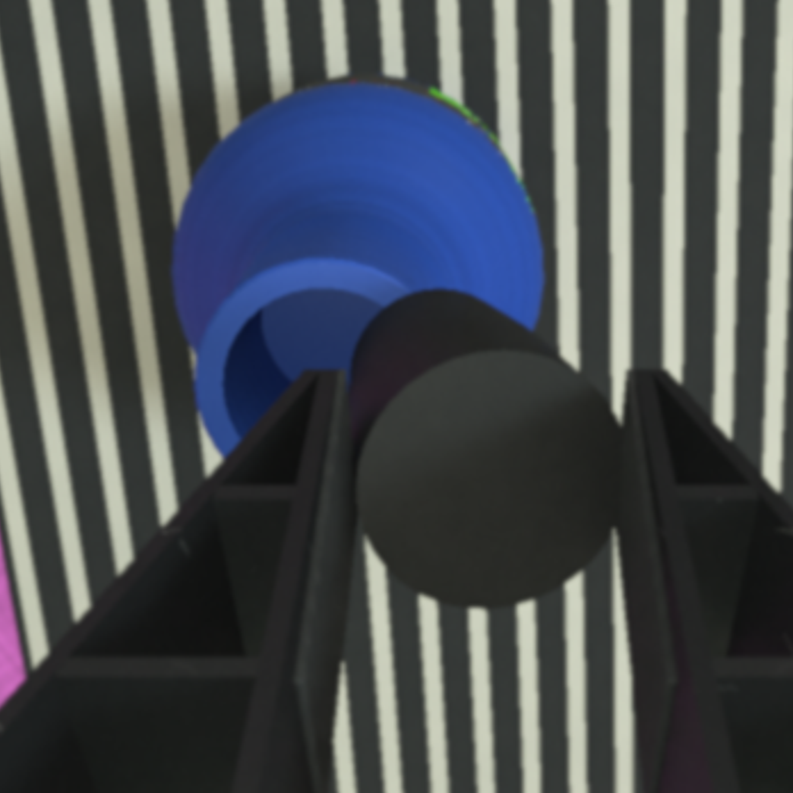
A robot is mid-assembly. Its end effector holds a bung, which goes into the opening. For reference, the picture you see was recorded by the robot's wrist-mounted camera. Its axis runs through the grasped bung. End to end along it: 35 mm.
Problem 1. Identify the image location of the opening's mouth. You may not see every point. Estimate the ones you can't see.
(325, 388)

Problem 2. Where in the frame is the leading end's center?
(436, 373)

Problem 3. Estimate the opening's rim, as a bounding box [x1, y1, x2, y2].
[223, 288, 427, 483]

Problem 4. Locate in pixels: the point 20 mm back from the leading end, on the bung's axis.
(466, 430)

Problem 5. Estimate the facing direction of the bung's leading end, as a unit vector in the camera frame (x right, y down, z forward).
[-0.19, -0.34, 0.92]

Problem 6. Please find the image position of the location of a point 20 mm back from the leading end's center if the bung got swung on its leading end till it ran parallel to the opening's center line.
(436, 427)

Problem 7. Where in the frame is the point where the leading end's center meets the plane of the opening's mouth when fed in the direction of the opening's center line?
(436, 365)

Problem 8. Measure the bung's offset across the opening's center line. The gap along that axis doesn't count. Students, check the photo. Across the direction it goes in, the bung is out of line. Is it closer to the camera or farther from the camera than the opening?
Closer

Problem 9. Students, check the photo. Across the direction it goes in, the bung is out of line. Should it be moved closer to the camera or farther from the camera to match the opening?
Farther

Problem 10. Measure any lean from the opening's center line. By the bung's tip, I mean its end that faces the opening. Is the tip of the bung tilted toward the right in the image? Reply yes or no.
no

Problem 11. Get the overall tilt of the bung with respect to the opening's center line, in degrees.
9
